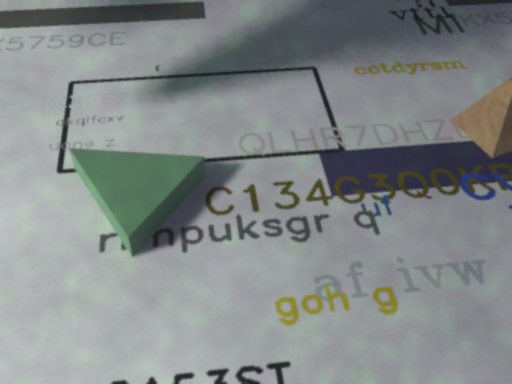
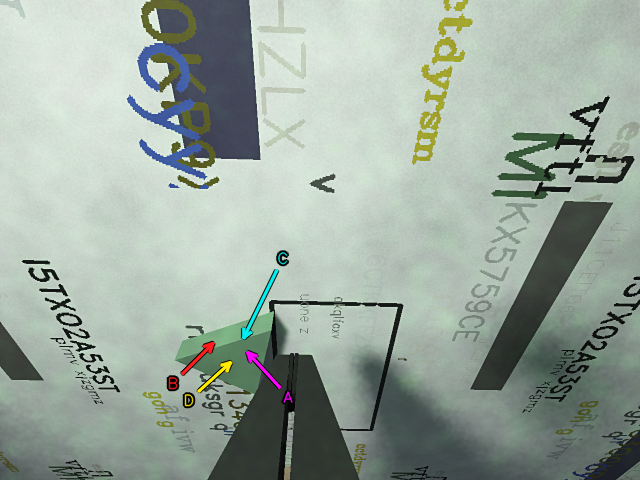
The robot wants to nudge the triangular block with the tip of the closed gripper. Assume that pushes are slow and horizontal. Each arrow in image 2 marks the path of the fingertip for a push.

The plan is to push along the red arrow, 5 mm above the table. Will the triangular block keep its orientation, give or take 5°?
No.
